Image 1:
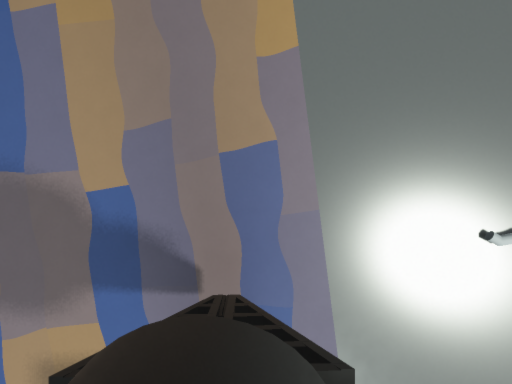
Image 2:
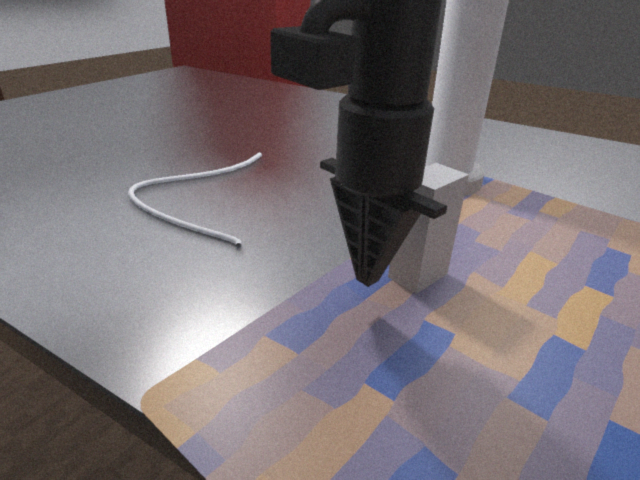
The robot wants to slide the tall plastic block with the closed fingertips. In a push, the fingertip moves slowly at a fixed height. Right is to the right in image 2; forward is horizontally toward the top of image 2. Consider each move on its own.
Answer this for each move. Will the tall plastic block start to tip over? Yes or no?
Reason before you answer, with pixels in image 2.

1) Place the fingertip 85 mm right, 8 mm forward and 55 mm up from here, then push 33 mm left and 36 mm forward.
Center of mass: (426, 228)
Path: (492, 214) to (435, 191)
The push is 81 mm up, and the edge of the base is 15 mm past the center of mass.
Tipping takes table friction over about 0.2, and most tables have more.
Answer: Yes

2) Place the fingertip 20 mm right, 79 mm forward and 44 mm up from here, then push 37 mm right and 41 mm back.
Center of mass: (426, 228)
Path: (386, 184) to (440, 207)
The push is 70 mm up, and the edge of the base is 15 mm past the center of mass.
Tipping takes table friction over about 0.2, and most tables have more.
Answer: Yes
